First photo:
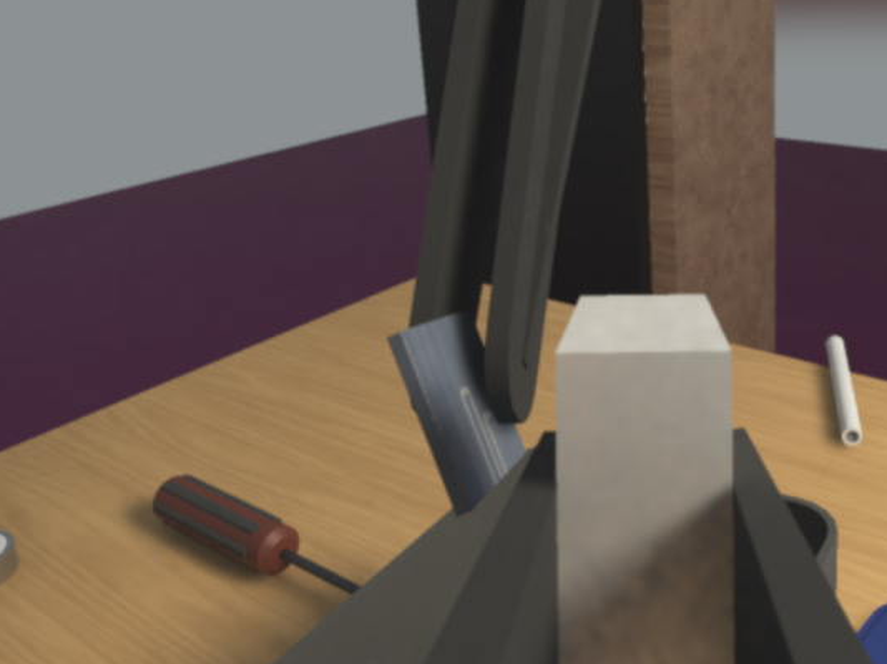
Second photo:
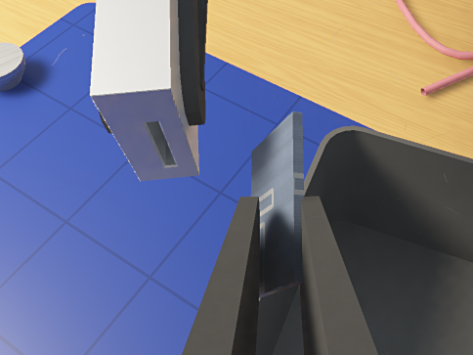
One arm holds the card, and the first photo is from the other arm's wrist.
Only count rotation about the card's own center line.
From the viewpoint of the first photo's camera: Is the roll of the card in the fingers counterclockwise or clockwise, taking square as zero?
Counterclockwise
